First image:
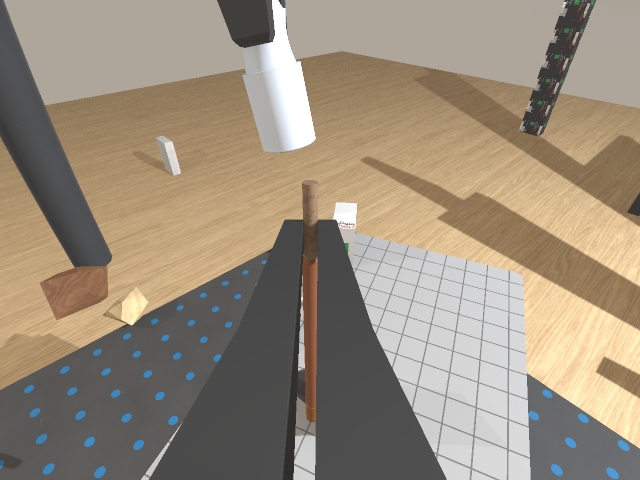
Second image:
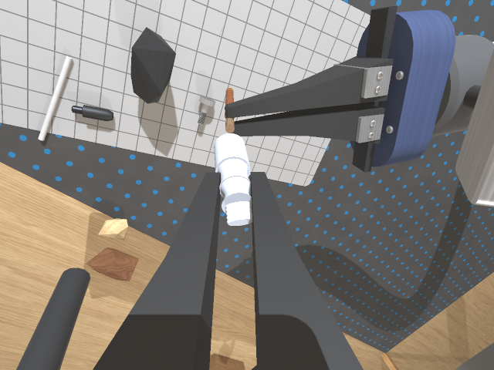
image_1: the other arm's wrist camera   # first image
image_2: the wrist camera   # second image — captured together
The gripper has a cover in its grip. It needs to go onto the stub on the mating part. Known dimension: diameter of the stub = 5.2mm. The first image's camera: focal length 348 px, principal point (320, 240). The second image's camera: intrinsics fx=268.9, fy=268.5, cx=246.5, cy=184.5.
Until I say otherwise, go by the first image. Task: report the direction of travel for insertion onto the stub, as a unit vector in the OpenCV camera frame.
[0.00, 0.88, 0.47]
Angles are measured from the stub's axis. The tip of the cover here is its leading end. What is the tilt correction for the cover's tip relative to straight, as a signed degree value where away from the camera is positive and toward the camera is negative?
-3°
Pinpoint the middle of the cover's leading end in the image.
(289, 144)
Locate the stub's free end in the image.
(309, 182)
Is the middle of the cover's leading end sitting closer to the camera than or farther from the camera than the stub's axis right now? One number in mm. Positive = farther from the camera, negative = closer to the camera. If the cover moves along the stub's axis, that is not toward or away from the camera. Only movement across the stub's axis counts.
1.2
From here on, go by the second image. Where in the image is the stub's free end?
(229, 128)
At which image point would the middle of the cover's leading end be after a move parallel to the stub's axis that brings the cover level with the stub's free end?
(229, 139)
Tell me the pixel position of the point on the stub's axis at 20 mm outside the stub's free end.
(230, 140)
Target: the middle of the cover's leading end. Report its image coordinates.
(229, 147)
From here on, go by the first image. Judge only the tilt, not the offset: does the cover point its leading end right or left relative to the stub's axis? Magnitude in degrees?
Right, 11°
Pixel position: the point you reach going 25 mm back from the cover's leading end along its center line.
(268, 56)
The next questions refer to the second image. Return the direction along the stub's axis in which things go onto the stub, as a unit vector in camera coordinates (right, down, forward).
[-0.06, -0.48, 0.87]
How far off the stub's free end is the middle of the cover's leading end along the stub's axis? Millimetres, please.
12.3 mm
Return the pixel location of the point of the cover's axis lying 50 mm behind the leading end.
(239, 212)
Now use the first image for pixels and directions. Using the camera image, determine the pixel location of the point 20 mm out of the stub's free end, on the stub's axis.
(309, 119)
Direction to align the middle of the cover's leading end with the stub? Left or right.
Right
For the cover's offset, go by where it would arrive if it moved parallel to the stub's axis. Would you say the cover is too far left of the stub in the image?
Yes
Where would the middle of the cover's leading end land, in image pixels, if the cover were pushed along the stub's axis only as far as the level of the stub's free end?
(291, 181)
